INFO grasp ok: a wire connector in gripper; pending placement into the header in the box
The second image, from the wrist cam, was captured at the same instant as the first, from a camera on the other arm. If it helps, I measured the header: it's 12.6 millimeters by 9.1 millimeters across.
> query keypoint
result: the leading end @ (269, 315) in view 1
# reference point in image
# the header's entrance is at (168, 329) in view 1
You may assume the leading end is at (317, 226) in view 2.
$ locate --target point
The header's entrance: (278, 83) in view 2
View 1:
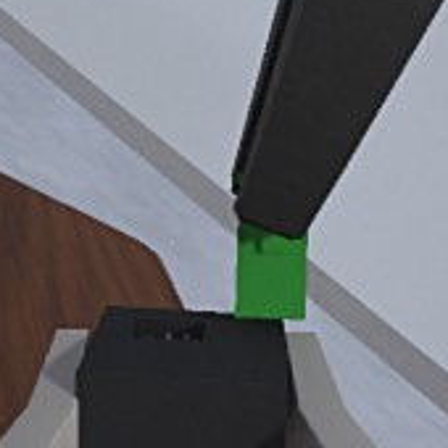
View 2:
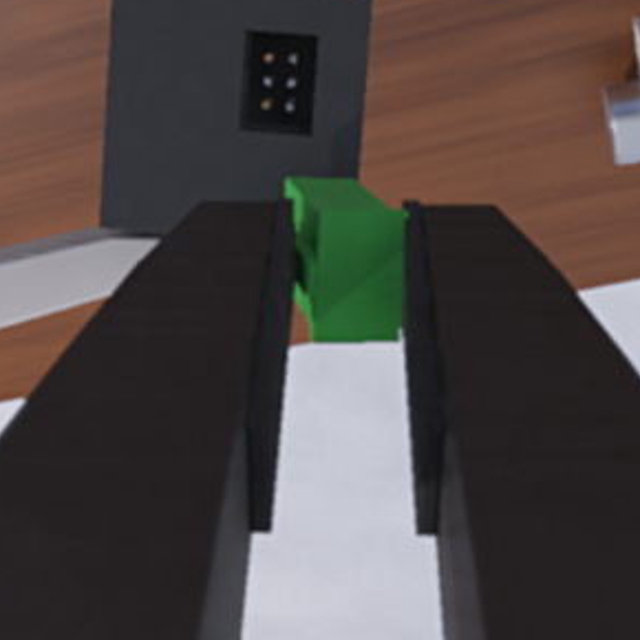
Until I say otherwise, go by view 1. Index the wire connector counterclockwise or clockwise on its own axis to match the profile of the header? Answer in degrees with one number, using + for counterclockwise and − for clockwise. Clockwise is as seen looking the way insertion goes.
-1
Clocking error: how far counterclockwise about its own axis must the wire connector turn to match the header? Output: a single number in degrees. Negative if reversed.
-1
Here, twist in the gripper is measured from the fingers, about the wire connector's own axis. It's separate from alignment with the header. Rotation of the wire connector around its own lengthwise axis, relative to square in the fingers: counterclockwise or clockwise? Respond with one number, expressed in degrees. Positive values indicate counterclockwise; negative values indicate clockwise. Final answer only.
-2
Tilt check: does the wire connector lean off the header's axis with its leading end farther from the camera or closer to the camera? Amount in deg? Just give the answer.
Closer, 11°
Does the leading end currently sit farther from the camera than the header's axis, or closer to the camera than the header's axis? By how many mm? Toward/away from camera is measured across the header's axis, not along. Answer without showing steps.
Farther, 5.5 mm
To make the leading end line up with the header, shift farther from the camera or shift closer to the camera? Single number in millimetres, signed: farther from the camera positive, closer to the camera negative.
-5.5
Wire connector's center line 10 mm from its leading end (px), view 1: (271, 258)
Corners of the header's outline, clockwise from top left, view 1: (134, 318), (206, 322), (203, 340), (127, 336)
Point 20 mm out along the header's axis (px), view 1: (171, 215)
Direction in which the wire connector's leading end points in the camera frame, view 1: [-0.04, 1.00, -0.04]
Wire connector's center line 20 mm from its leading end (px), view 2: (350, 266)
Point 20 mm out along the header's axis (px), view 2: (267, 96)
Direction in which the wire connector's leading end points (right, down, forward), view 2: [-0.20, -0.08, 0.98]
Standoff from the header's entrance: 1.4 mm
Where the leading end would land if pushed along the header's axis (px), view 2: (317, 223)
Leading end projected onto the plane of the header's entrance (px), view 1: (268, 323)
